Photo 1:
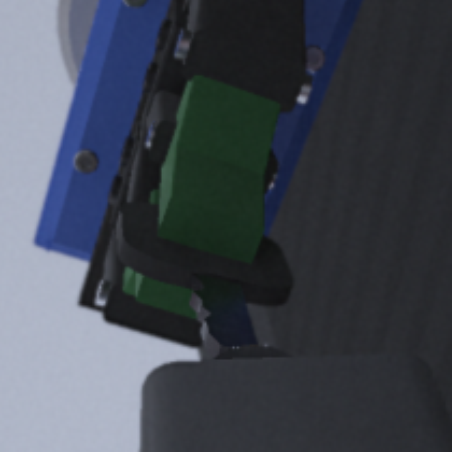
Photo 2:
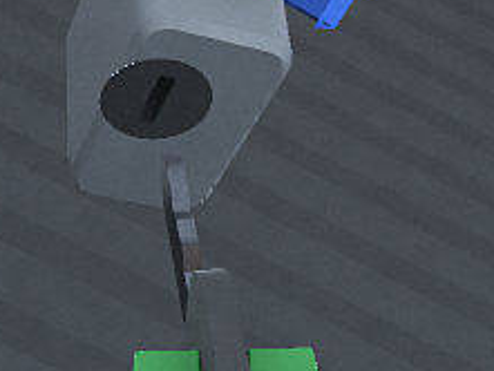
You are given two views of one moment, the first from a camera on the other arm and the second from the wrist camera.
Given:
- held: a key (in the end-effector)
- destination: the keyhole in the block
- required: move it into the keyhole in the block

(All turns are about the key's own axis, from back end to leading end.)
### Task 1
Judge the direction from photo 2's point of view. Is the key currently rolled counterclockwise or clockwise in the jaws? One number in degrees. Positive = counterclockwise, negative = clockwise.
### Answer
-2
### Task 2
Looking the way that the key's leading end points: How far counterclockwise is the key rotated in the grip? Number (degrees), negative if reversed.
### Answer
-2
